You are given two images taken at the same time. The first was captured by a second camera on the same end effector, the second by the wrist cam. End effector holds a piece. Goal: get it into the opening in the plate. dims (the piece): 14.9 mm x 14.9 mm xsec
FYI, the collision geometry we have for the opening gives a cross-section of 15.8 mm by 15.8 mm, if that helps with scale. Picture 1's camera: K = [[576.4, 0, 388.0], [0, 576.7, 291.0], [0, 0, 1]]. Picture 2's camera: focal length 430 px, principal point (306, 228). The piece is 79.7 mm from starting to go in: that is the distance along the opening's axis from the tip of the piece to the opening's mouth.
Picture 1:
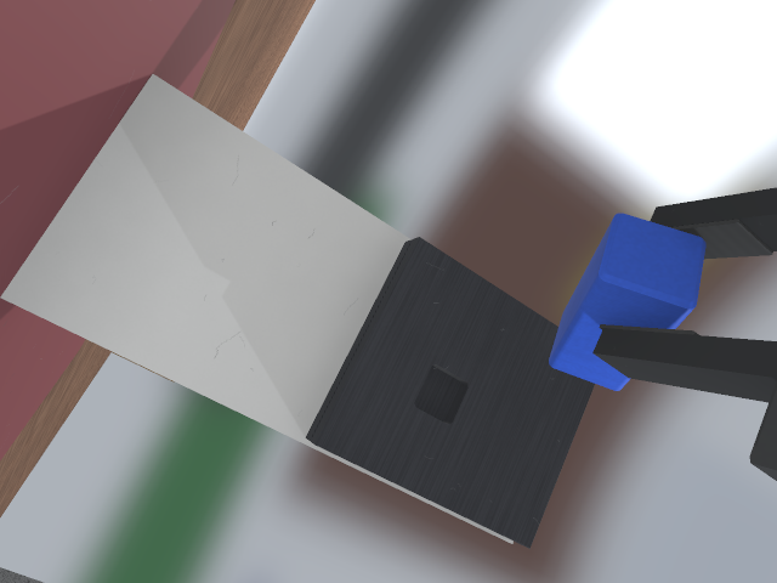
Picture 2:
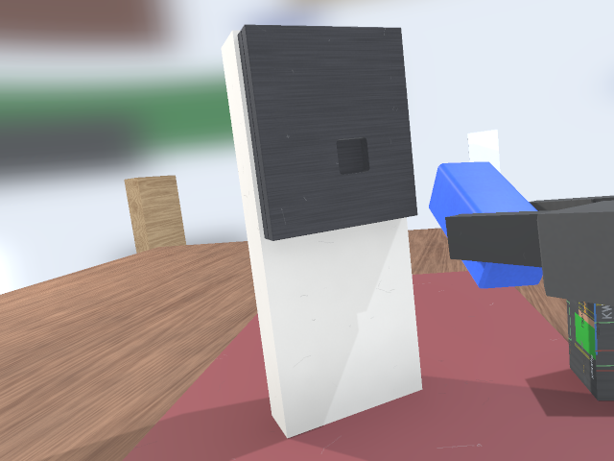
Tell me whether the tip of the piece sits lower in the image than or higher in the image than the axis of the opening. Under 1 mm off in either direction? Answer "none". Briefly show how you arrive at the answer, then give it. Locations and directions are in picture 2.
Tip at (457, 185), opening at (353, 155)
Gap along the axis ≈ 79.7 mm
Pushed straight in, it lands at (331, 189)
Its miss has a component of 30.9 px toward the bottom of the picture
Scale that way ≈ 2.23 px/mm
Offset = 30.9 / 2.23 = 13.9 mm
=> Lower
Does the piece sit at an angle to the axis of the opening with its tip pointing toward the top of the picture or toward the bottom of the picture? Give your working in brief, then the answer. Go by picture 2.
Tip at (457, 185)
10 mm back along its center line: (473, 204)
If it were straight, that would be at (485, 184)
The difference has a component of 19.6 px toward the bottom of the picture
At about 3.89 px/mm, that's 19.6 / 3.89 = 5.0 mm
Its back end leans asin(5.0 / 10) = 30° that way, so its tip points toward the top of the picture
=> Up
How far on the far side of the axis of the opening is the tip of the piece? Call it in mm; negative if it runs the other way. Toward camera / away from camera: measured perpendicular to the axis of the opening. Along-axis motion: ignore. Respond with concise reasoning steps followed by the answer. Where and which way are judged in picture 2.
Picture 2: tip at (457, 185), opening at (353, 155)
Picture 1: tip at (590, 350), opening at (442, 394)
Let g be the gap along the axis, d the offset away from picture 2's camera, and s the offset downward in picture 2
s ≈ 13.8 mm
In picture 2 it looks 27.0 mm out along the axis: 0.49 g + 0.87 d - 0.06 s = 27.0
In picture 1 it looks 27.8 mm out along the axis: 0.46 g - 0.22 d - 0.86 s = 27.8
Solving: g = 80.0 mm, d = -13.1 mm
=> -13.1
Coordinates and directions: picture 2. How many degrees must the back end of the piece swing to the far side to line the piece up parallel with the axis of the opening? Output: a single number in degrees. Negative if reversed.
+18
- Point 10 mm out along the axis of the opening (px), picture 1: (456, 397)
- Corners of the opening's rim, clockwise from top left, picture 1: (433, 362), (469, 383), (450, 426), (412, 405)
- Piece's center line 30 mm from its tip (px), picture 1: (647, 267)
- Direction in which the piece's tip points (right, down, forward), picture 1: [-0.01, 0.53, 0.85]
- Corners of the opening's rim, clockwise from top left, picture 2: (335, 139), (366, 136), (370, 171), (339, 175)
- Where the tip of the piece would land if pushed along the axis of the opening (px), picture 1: (425, 341)
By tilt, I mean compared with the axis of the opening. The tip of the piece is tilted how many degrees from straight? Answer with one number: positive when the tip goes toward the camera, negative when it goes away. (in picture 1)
-25°
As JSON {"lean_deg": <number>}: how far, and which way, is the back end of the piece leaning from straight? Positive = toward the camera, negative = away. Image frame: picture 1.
{"lean_deg": 25}
